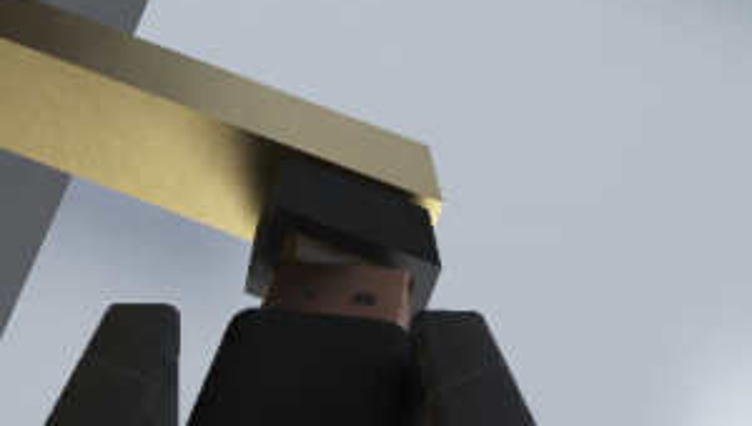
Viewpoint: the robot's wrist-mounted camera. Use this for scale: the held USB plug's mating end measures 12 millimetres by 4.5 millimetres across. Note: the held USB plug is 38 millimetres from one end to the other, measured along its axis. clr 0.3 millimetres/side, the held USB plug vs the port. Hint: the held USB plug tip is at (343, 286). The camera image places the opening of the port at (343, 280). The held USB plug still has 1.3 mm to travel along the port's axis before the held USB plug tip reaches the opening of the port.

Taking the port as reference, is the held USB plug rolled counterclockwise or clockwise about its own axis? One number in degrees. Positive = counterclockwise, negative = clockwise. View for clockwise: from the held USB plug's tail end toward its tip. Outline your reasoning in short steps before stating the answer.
Across its tip, its midline runs from (278, 279) to (409, 292)
Matched to the port, that would run from (281, 260) to (405, 312)
So it's rolled about 19° counterclockwise
Answer: 19
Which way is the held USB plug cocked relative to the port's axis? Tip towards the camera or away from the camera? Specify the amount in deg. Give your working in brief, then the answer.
Tip at (343, 286)
10 mm back along its center line: (325, 347)
If it were straight, that would be at (343, 331)
The difference has a component of 17.7 px away from the camera
At about 11.79 px/mm, that's 17.7 / 11.79 = 1.5 mm
Its tail end leans asin(1.5 / 10) = 9° that way, so its tip points towards the camera
Answer: towards, 9°
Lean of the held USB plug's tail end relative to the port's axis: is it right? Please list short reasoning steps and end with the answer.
Tip at (343, 286)
10 mm back along its center line: (325, 347)
If it were straight, that would be at (343, 331)
The difference has a component of 18.8 px left
At about 11.99 px/mm, that's 18.8 / 11.99 = 1.6 mm
Its tail end leans asin(1.6 / 10) = 9° that way, so its tip points right
Answer: no
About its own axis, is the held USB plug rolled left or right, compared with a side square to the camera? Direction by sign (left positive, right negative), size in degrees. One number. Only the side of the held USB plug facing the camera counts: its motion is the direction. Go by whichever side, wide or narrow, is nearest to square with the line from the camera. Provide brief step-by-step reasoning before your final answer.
Across its tip, its midline runs from (278, 279) to (409, 292)
Square to the camera, that would run from (279, 265) to (407, 307)
So it's rolled about 14° left
Answer: 14
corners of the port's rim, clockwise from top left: (288, 231), (416, 279), (397, 329), (269, 281)
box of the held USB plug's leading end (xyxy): [277, 257, 409, 315]
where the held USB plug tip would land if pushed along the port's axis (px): (343, 280)
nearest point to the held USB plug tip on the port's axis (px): (343, 285)
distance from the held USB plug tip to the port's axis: 0.0 mm
